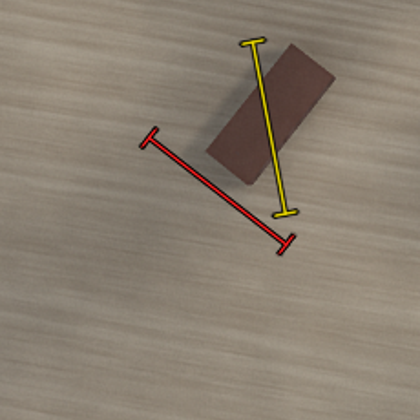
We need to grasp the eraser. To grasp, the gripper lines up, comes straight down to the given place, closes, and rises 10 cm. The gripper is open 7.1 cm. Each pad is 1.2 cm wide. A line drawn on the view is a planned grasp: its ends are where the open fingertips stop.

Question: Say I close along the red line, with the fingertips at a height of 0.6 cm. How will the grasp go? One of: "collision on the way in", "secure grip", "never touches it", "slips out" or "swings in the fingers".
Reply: never touches it
